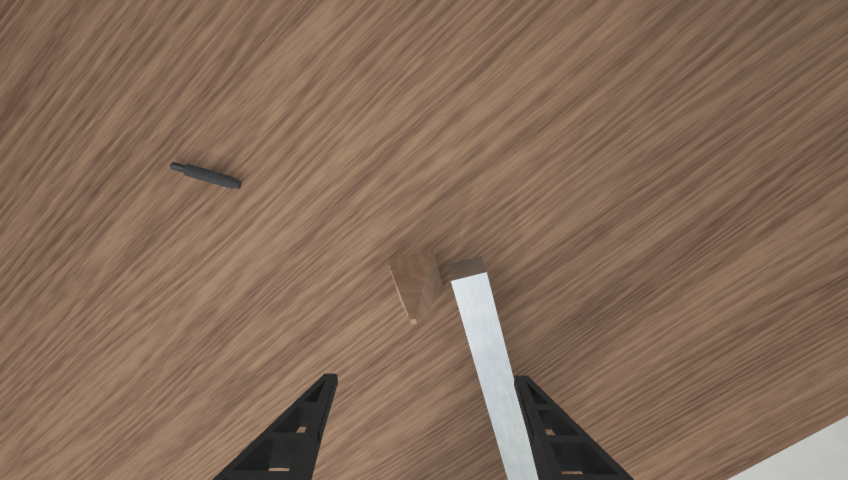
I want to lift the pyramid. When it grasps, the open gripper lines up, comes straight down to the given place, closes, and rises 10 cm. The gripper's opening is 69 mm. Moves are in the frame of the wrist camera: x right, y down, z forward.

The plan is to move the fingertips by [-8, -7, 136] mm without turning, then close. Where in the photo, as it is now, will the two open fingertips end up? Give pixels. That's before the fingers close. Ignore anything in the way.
[365, 306] and [463, 307]

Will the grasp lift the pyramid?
Yes.
